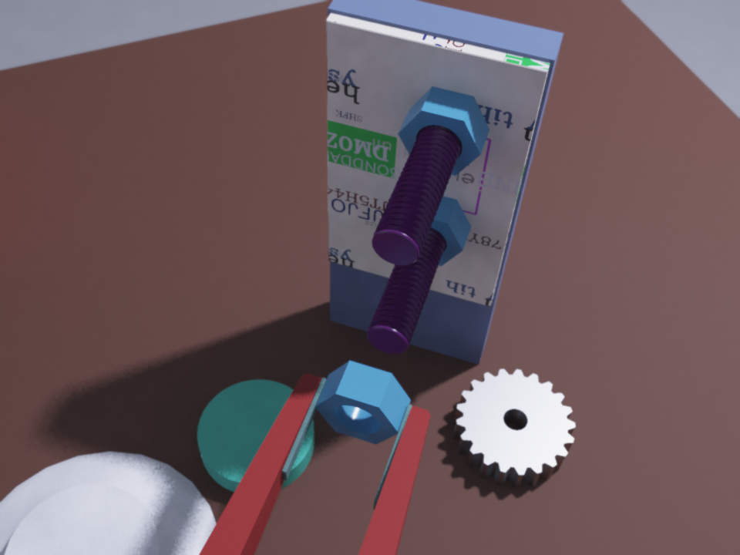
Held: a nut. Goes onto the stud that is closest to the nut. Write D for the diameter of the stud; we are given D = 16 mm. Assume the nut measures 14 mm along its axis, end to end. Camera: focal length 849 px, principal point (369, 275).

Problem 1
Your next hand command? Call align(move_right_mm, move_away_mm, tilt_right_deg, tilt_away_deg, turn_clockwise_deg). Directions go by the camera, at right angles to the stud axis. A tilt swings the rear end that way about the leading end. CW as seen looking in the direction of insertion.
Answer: align(-0.1, 0.0, 0, 0, 0)
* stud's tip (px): (386, 341)
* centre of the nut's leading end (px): (369, 386)
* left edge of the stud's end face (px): (367, 334)
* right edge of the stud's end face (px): (405, 348)
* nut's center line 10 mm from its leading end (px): (360, 410)
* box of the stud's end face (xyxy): [367, 328, 406, 353]
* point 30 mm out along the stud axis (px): (359, 411)
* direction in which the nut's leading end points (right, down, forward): [0.32, -0.74, 0.60]
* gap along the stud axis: 19.6 mm
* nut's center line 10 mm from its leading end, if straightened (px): (360, 410)
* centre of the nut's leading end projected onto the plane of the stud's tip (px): (387, 341)
